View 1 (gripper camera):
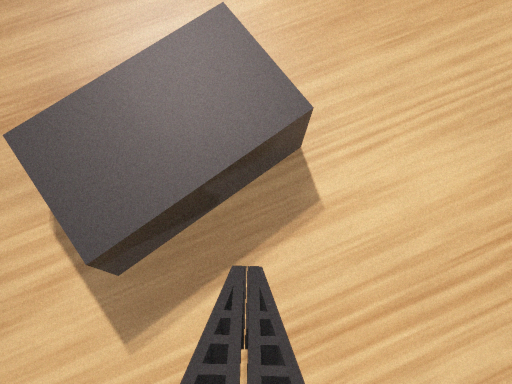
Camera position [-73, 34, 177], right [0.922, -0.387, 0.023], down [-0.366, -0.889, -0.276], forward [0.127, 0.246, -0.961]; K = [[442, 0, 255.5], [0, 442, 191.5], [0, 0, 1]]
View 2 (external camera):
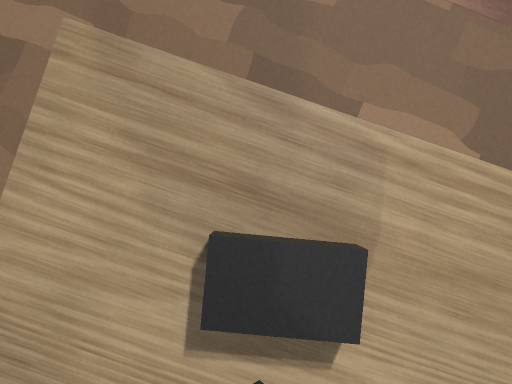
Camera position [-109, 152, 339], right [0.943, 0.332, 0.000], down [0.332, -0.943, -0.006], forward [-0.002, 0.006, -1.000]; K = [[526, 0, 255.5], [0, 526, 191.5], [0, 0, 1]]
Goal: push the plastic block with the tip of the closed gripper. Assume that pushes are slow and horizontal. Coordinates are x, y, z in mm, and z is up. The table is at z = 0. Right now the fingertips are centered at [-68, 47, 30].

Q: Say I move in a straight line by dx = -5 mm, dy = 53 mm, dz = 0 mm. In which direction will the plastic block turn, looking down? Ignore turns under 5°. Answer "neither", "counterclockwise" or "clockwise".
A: neither

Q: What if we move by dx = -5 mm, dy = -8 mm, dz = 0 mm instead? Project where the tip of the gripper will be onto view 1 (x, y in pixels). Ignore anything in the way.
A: [241, 303]

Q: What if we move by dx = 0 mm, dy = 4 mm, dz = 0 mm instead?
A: [242, 264]

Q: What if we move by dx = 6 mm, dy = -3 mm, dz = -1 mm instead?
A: [267, 278]

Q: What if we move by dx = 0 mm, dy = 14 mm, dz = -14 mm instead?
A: [231, 242]

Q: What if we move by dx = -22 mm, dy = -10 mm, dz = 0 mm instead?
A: [195, 330]
